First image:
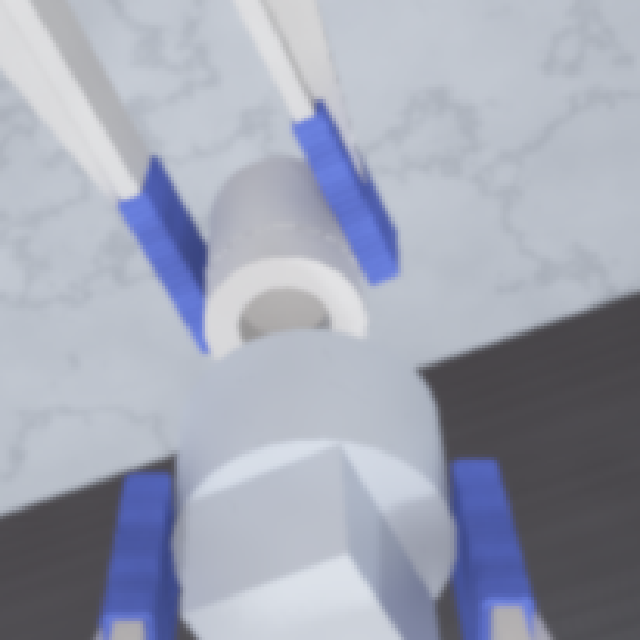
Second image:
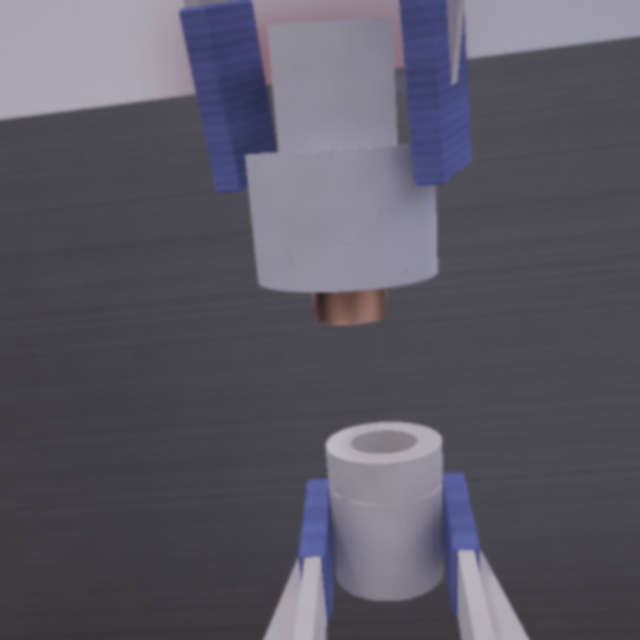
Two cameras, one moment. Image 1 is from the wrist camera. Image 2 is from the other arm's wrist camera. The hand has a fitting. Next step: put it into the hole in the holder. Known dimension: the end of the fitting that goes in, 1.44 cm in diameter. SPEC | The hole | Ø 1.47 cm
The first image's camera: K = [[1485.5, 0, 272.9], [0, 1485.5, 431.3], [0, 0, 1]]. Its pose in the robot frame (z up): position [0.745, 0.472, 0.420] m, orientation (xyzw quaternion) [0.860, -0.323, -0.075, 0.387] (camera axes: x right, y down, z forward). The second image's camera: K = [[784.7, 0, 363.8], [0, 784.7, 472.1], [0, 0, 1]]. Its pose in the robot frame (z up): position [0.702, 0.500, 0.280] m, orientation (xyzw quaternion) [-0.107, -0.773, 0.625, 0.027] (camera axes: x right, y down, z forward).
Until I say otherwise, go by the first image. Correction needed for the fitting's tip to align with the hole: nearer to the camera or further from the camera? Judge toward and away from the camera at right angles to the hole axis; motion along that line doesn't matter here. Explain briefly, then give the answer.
The first image: leading end at (307, 400), hole at (285, 326)
The second image: leading end at (350, 317), hole at (383, 441)
Let g be the gap along the axis, d the offset away from the first image's camera, and s the offset to the right in the first image
s ≈ 2.9 mm
In the first image it looks 10.2 mm out along the axis: 0.56 g + 0.83 d - 0.01 s = 10.2
In the second image it looks 24.8 mm out along the axis: 0.94 g + 0.32 d + 0.14 s = 24.8
Solving: g = 28.2 mm, d = -6.7 mm
Answer: further
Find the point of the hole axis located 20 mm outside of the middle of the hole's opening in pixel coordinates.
(287, 403)
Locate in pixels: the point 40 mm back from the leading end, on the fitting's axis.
(316, 606)
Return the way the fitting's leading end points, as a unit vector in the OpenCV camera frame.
[-0.01, -0.61, 0.79]
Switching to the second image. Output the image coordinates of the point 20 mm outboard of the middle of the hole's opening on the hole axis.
(379, 351)
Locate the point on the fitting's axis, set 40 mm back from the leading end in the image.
(336, 92)
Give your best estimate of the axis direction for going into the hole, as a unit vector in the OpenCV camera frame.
[0.05, 0.92, 0.39]
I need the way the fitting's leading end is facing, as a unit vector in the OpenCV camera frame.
[0.05, 0.92, 0.39]
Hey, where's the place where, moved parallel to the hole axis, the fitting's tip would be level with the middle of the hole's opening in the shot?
(358, 451)
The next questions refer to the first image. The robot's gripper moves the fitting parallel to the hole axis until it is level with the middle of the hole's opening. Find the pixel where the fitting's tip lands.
(302, 289)
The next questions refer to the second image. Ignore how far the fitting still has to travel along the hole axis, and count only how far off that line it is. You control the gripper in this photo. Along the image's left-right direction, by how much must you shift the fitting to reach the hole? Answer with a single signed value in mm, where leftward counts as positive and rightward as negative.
-5.4 mm
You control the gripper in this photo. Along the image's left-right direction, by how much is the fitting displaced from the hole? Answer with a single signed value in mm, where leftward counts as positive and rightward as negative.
+5.4 mm
